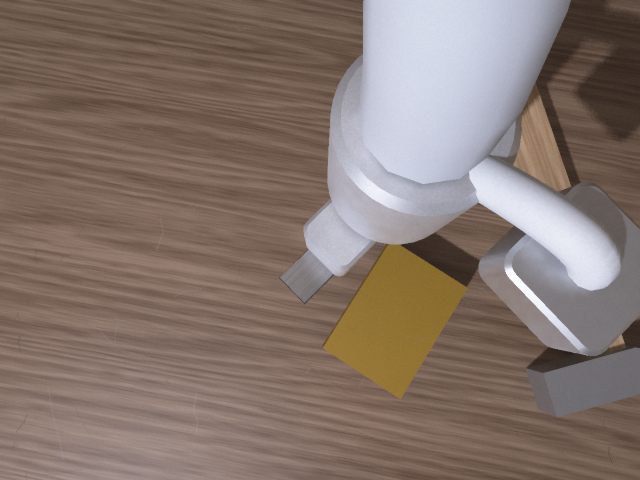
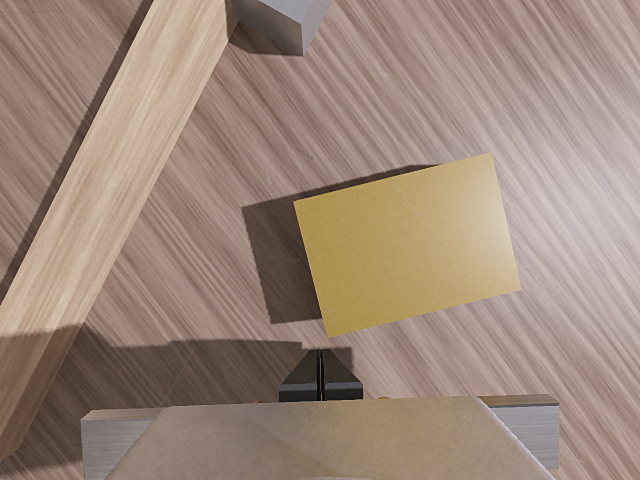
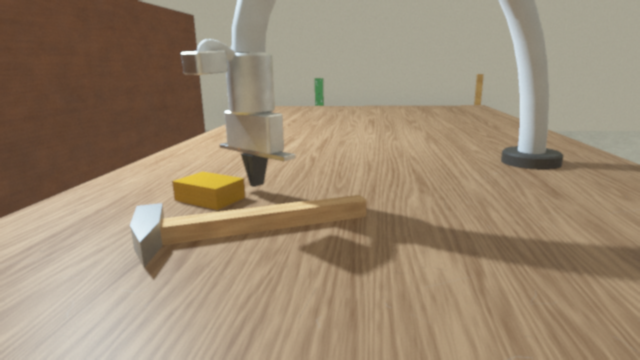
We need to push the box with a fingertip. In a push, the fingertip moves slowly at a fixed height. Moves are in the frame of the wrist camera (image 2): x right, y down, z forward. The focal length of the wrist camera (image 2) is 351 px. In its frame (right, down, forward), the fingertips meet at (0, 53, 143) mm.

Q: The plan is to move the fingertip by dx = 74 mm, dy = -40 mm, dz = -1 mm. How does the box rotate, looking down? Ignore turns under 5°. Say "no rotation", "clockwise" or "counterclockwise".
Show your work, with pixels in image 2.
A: The push goes from (320, 369) to (503, 271).
In image 2, it goes mostly right.
The center of mass is at (400, 243).
The push's line passes below the center of mass.
Pushing right, below the center of mass, turns it counterclockwise.
Answer: counterclockwise
